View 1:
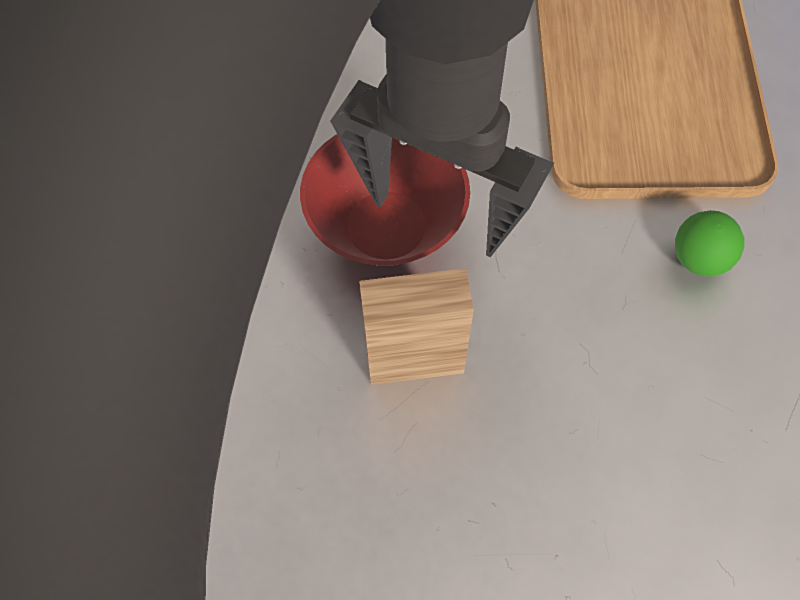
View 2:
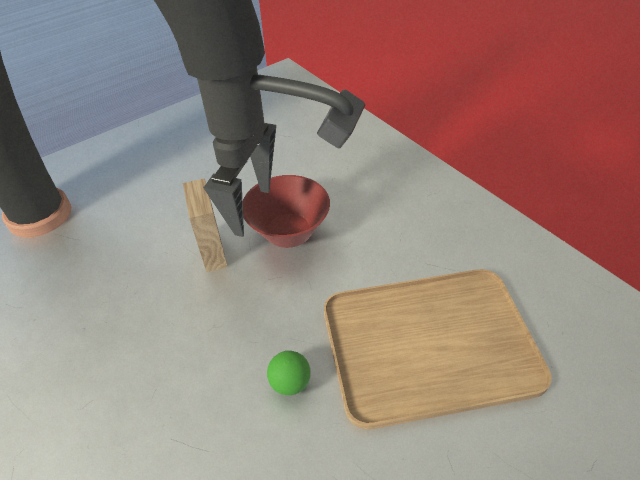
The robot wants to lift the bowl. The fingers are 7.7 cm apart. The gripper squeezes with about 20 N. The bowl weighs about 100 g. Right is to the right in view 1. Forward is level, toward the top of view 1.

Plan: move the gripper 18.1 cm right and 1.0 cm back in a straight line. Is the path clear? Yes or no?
Yes
